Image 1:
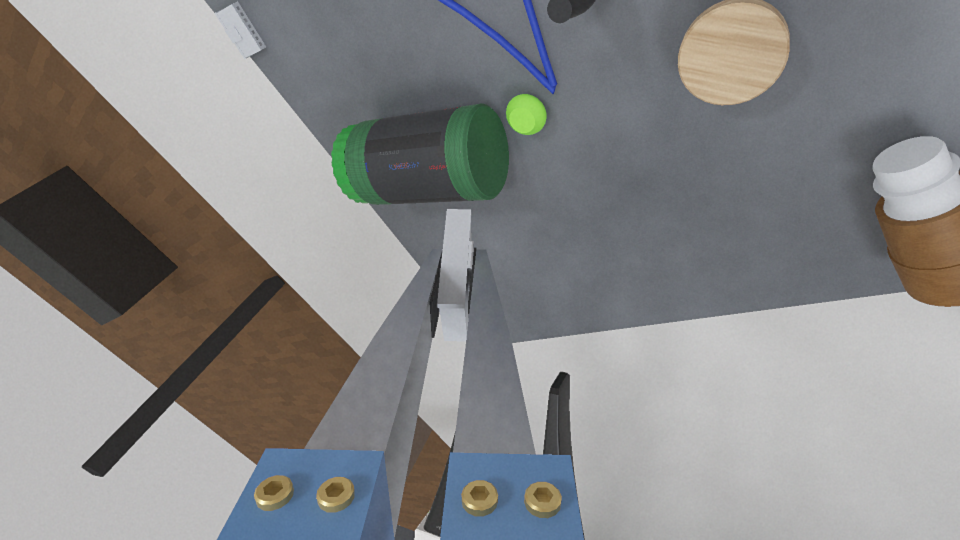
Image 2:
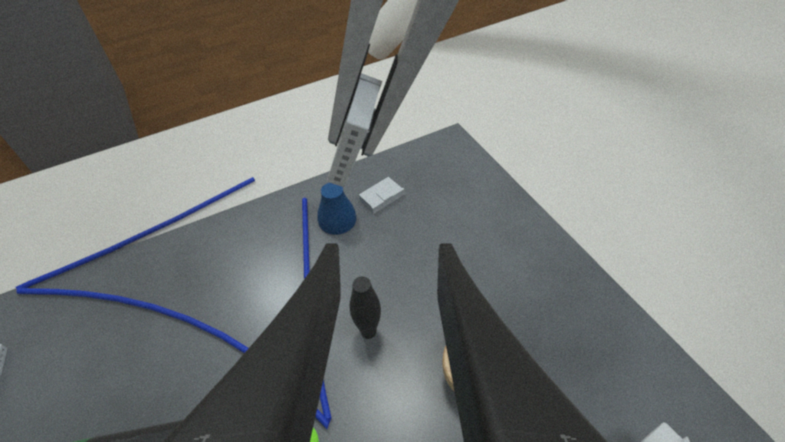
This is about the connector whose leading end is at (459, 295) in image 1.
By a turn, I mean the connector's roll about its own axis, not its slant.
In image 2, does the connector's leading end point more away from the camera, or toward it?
Toward
